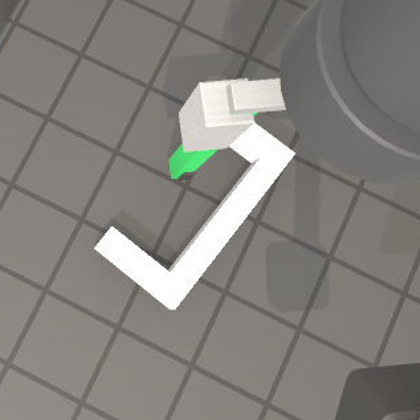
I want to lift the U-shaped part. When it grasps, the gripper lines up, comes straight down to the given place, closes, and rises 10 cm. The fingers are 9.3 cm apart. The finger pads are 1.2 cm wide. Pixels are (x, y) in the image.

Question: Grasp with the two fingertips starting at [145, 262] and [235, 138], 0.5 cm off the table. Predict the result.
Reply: A finger hits the U-shaped part on the way in.
